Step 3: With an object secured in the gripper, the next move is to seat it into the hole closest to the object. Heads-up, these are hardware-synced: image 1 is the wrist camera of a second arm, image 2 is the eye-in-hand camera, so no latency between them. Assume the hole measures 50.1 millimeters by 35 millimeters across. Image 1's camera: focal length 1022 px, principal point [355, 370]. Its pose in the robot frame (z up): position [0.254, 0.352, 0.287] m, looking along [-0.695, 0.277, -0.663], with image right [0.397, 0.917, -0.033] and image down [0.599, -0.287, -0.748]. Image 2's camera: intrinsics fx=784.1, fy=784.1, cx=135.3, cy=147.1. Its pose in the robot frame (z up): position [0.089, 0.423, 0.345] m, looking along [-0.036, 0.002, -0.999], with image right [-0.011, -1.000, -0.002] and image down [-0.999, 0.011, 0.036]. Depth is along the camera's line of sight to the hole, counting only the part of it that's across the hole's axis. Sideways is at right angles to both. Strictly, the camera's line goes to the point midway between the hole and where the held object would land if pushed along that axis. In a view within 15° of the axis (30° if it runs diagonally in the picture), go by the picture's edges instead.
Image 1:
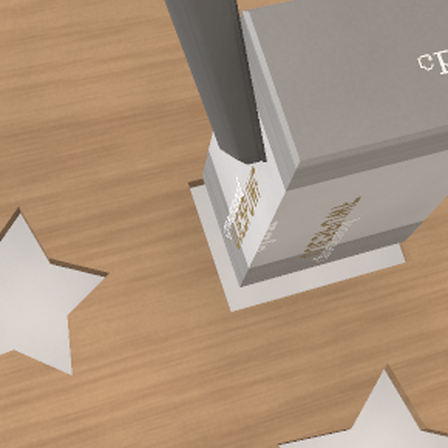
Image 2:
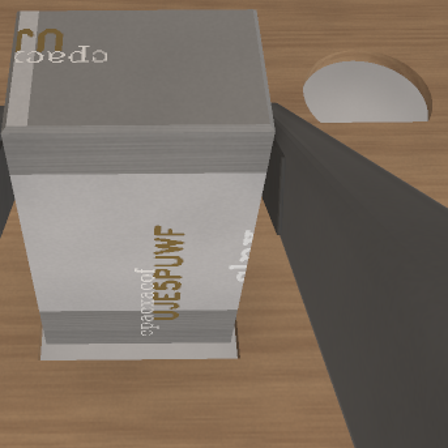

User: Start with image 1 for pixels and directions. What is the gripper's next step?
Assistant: It's lined up and straight, so guide it straight in.
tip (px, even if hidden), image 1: [304, 210]
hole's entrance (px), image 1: [302, 222]
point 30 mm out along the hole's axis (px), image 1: [326, 181]
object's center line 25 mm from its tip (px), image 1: [324, 175]
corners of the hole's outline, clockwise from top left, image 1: [187, 182], [369, 137], [412, 260], [230, 312]
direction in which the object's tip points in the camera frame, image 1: [-0.23, 0.18, 0.96]
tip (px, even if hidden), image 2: [138, 290]
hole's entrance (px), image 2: [138, 295]
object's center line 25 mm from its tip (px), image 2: [137, 238]
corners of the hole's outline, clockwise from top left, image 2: [46, 239], [228, 237], [240, 358], [37, 360]
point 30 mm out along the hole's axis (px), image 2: [137, 234]
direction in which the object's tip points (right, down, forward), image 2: [0.00, 0.62, 0.78]
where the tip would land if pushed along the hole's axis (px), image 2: [138, 300]
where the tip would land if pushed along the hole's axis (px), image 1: [300, 217]
